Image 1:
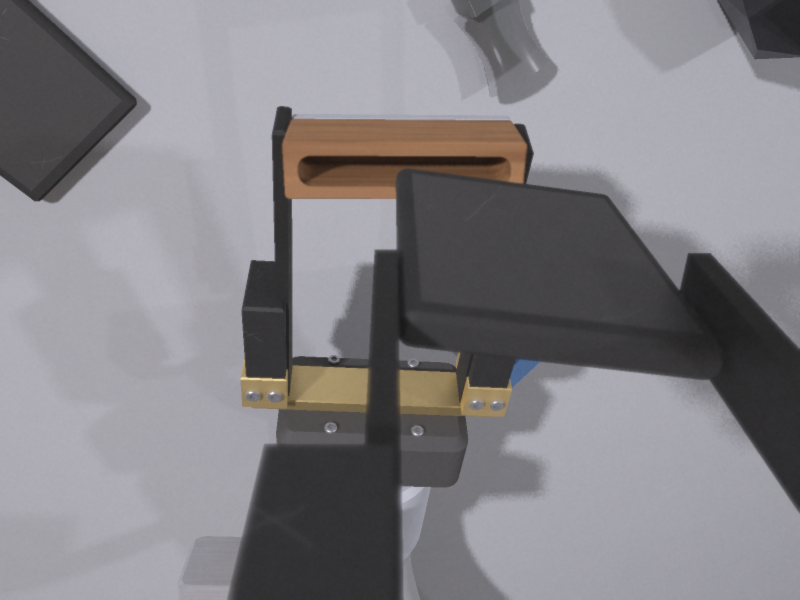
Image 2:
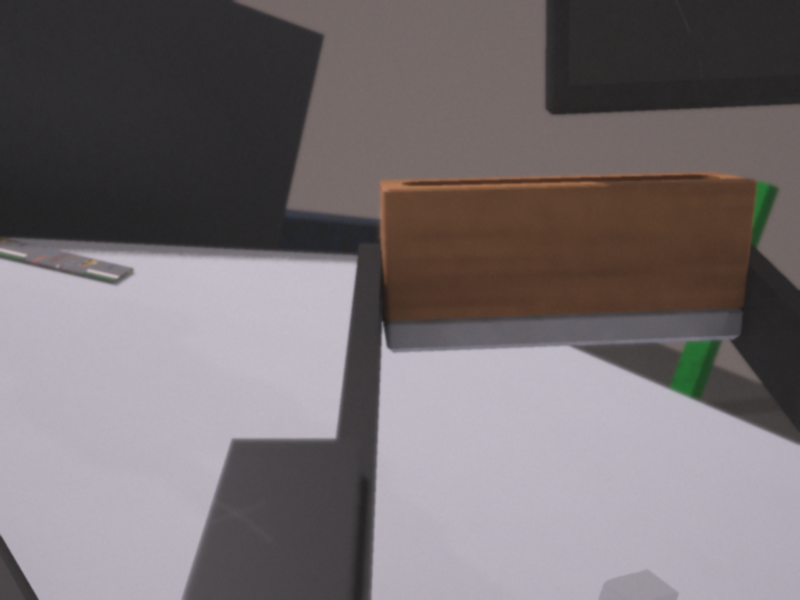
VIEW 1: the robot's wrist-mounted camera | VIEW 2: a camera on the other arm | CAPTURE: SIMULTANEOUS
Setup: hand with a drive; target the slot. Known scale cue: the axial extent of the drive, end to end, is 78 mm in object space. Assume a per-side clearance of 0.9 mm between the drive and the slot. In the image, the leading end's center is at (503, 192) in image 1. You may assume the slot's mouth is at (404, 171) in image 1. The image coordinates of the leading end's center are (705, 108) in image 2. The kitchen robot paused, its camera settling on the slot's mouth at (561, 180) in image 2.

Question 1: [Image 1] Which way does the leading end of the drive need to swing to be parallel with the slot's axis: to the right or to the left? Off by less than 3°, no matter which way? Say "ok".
ok
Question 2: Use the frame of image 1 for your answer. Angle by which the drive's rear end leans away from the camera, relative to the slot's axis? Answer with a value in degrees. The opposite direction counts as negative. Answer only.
-1
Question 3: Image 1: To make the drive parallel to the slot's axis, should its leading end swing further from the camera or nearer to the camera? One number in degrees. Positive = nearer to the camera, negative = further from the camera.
1
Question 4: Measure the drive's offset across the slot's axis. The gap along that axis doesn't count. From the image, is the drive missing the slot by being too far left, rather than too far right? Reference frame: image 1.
No
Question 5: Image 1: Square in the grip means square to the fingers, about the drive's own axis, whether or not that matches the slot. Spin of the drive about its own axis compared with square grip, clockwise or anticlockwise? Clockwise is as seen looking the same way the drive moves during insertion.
clockwise
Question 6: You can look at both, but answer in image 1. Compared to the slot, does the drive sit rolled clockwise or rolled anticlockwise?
clockwise
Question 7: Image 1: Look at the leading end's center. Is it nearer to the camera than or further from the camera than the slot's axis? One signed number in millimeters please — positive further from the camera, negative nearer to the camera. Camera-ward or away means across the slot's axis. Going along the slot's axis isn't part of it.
9.4
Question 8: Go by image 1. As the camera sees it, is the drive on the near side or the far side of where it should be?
the far side
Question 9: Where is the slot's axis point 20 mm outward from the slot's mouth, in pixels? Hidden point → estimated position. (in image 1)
(408, 197)
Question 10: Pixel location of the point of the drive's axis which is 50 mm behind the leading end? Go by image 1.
(536, 276)
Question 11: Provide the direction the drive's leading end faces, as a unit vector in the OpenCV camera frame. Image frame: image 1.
[-0.01, -0.47, 0.88]
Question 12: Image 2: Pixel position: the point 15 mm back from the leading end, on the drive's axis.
(710, 20)
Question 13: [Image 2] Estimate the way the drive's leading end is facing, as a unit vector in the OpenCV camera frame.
[0.04, 0.97, 0.25]
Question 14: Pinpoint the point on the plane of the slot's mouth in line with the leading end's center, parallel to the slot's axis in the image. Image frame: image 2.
(699, 177)
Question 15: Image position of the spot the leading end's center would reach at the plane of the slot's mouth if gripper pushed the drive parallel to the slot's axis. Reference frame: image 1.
(496, 176)
